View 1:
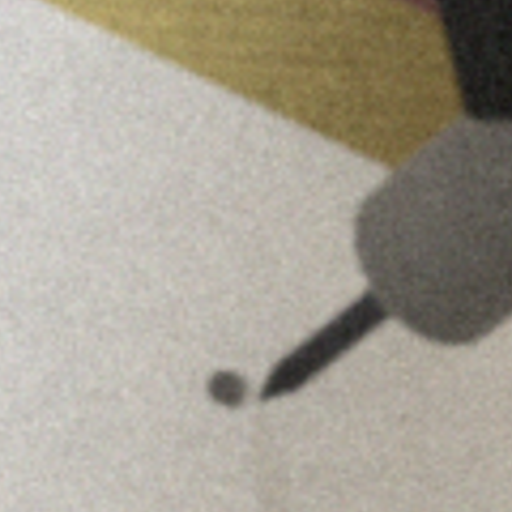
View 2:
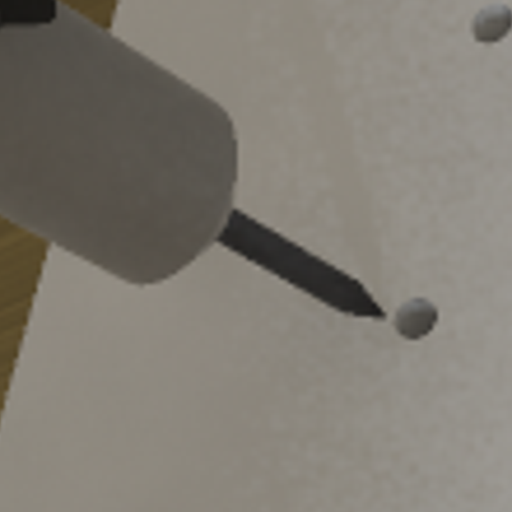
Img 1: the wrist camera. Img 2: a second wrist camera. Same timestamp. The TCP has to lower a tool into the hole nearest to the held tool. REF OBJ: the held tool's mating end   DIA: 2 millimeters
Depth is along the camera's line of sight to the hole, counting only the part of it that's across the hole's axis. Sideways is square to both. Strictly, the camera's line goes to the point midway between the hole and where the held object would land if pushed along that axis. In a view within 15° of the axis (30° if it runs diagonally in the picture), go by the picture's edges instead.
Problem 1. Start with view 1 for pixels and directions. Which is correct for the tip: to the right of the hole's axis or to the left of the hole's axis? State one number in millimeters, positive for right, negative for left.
1.8
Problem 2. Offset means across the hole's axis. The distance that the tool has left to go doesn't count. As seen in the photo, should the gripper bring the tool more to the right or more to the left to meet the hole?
It should bring it more to the left.
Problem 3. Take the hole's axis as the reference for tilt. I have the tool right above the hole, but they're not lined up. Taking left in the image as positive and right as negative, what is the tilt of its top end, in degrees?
-21°
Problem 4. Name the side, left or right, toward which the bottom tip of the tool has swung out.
left
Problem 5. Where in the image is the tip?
[259, 398]
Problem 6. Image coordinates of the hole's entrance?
[228, 388]
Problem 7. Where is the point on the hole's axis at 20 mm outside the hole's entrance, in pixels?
[298, 178]
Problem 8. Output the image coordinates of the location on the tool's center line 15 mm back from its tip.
[406, 281]
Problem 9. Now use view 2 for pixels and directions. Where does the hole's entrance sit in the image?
[415, 318]
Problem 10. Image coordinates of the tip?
[383, 316]
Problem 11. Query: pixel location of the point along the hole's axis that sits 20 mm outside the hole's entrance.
[288, 123]
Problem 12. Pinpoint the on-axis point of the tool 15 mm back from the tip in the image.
[196, 208]
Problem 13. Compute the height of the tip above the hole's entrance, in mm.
0.2 mm
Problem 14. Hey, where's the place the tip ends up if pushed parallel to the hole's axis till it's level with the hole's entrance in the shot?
[385, 318]
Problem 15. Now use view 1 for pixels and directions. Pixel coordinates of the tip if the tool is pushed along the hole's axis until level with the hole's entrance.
[258, 400]
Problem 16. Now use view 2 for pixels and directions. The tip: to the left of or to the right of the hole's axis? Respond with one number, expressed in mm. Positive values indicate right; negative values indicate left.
-1.4
